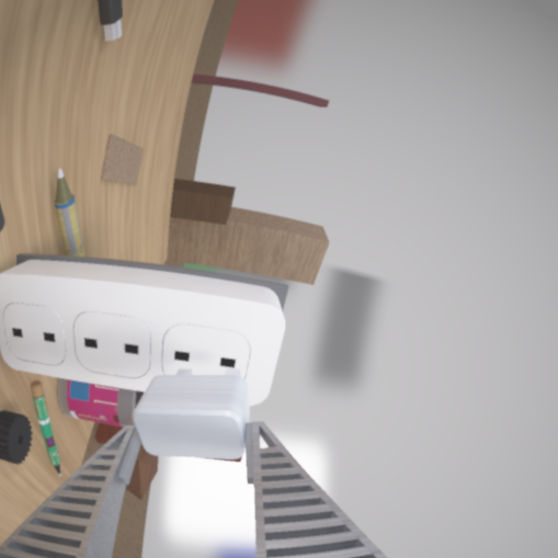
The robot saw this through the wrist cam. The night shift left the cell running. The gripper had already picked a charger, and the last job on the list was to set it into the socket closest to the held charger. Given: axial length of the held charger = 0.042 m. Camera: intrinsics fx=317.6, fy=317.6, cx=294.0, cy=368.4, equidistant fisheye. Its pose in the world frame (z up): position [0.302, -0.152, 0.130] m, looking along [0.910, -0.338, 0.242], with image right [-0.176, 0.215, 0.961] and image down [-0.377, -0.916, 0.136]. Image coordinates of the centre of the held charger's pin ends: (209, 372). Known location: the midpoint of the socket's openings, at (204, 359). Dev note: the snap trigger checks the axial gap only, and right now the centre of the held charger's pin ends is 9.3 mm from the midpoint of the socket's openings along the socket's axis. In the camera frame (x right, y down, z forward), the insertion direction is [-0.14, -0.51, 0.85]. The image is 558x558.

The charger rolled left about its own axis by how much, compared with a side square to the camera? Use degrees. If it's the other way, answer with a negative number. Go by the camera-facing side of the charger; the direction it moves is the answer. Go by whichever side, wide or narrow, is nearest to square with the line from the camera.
24

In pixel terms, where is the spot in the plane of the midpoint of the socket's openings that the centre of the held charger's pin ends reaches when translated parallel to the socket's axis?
(211, 361)

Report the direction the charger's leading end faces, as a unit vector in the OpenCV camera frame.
[-0.03, -0.53, 0.85]

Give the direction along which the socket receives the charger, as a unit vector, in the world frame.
[0.99, 0.15, 0.00]

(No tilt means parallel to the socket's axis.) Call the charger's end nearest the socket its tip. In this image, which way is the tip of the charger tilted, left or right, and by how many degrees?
Right, 6 degrees

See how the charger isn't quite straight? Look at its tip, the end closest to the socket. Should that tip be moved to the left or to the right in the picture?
Left

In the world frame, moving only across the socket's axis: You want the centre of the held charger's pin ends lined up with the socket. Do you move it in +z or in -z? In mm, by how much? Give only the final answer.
-z, 3.1 mm

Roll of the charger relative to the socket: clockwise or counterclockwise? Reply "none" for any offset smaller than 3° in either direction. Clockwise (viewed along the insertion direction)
Counterclockwise

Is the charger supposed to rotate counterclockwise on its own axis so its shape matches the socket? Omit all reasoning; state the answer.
No

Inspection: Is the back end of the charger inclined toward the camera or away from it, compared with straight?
The back end is inclined 2° away from the camera.

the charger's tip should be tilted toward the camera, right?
no

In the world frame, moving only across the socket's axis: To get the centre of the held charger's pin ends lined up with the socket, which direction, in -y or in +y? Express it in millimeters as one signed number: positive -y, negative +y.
-0.8

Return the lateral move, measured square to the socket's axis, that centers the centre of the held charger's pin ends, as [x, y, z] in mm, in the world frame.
[-0.1, 0.8, -3.1]

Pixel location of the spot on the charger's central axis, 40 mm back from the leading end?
(188, 434)

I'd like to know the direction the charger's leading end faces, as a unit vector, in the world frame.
[0.98, 0.19, 0.10]

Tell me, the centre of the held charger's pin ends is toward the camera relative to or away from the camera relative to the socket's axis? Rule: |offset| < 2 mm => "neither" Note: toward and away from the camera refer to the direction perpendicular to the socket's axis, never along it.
neither

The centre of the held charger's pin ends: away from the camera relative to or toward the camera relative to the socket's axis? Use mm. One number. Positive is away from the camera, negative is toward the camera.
0.6

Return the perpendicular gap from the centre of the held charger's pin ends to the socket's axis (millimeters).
3.2 mm
